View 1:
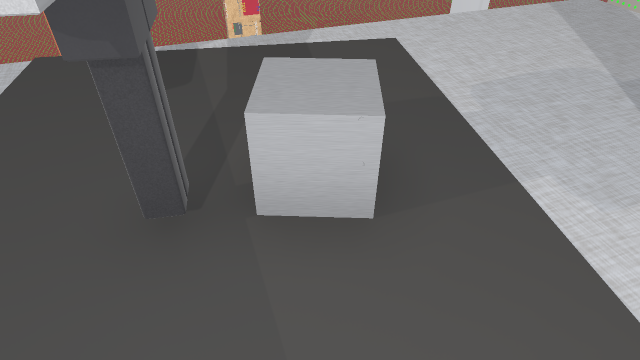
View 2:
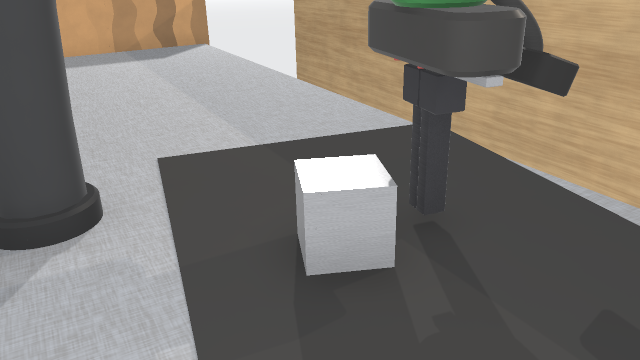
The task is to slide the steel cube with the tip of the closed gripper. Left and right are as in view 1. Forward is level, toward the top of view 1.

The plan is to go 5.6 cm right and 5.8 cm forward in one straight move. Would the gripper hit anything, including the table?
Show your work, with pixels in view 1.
Path of the gripper's tip: (168, 202) to (287, 138)
Height above the table: 1.0 cm to 1.0 cm
After 4.8 cm, a finger hits the steel cube at (259, 144).
Answer: Yes.
